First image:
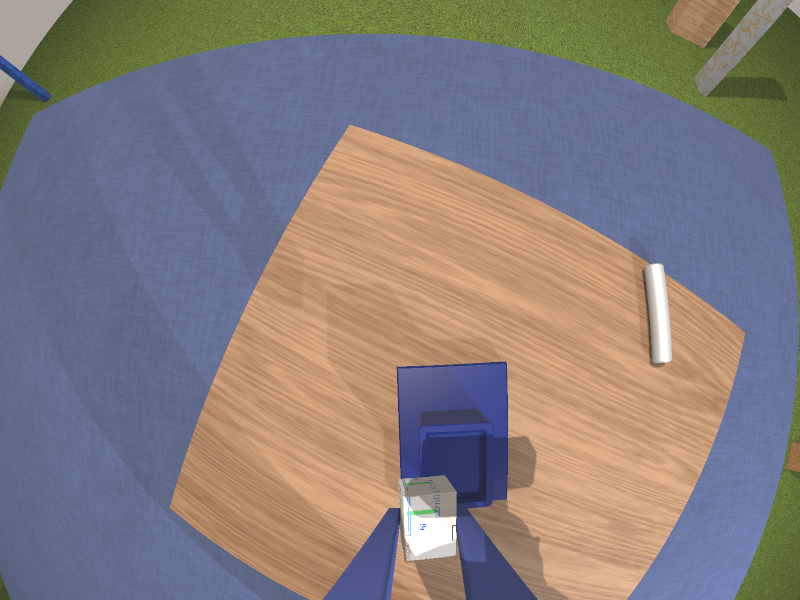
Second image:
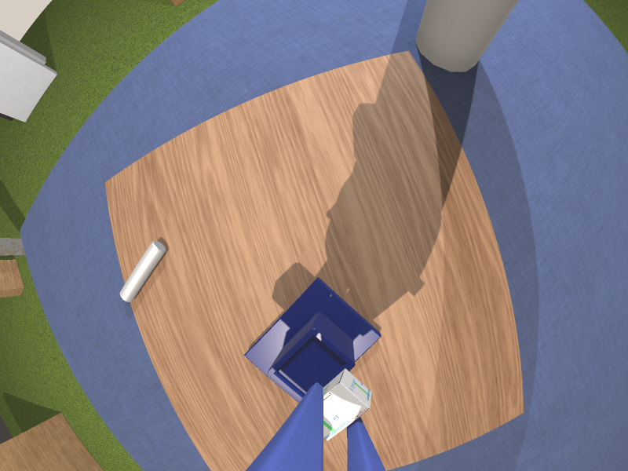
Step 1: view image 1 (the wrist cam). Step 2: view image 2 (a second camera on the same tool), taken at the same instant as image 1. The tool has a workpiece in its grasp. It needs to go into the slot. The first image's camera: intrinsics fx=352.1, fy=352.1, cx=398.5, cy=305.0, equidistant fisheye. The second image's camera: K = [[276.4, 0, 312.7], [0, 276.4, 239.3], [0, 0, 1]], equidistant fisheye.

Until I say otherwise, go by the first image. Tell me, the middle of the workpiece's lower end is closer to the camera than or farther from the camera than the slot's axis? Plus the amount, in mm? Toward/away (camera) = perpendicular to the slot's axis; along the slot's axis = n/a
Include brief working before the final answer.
The first image: leading end at (422, 507), slot at (456, 468)
The second image: leading end at (339, 396), slot at (310, 370)
Let g be the gap along the axis, d the offset away from the first image's camera, and s the offset to the right in the first image
s ≈ -18.2 mm
In the first image it looks 12.8 mm out along the axis: 0.33 g + 0.93 d + 0.14 s = 12.8
In the second image it looks 10.6 mm out along the axis: 0.45 g - 0.83 d - 0.33 s = 10.6
Solving: g = 24.6 mm, d = 7.8 mm
Answer: farther, 7.8 mm

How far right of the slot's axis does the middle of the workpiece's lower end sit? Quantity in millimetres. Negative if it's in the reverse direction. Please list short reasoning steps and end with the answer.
Leading end at (422, 507), slot at (456, 468)
Gap along the axis ≈ 24.5 mm
Pushed straight in, it lands at (422, 487)
Its miss has a component of 36.7 px left
Scale that way ≈ 2.02 px/mm
Offset = 36.7 / 2.02 = 18.2 mm
Answer: -18.2

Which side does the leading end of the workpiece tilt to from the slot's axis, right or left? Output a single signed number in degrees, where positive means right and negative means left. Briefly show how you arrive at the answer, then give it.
Leading end at (422, 507)
20 mm back along its center line: (430, 527)
If it were straight, that would be at (422, 528)
The difference has a component of 8.2 px right
At about 2.63 px/mm, that's 8.2 / 2.63 = 3.1 mm
Its rear end leans asin(3.1 / 20) = 9° that way, so its leading end points left
Answer: -9

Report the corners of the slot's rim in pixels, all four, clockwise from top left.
(429, 435), (483, 432), (483, 498), (430, 502)

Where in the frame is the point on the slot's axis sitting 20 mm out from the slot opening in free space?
(461, 482)

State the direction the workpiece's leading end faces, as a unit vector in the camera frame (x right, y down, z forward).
[-0.09, 0.15, 0.98]

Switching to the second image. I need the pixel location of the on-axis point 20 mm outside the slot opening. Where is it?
(305, 384)

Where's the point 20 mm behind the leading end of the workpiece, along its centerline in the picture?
(333, 412)

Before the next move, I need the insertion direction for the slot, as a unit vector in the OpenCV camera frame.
[0.11, 0.02, 0.99]

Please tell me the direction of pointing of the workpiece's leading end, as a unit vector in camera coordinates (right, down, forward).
[0.23, 0.12, 0.97]

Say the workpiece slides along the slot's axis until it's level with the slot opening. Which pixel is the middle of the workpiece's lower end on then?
(340, 377)

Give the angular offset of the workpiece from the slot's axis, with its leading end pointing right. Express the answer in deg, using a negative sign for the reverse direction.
8
